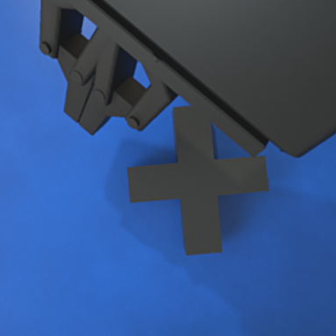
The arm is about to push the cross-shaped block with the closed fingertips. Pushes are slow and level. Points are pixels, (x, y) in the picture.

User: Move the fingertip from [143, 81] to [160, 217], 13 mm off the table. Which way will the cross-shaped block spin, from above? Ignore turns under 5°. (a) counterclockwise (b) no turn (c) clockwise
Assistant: a
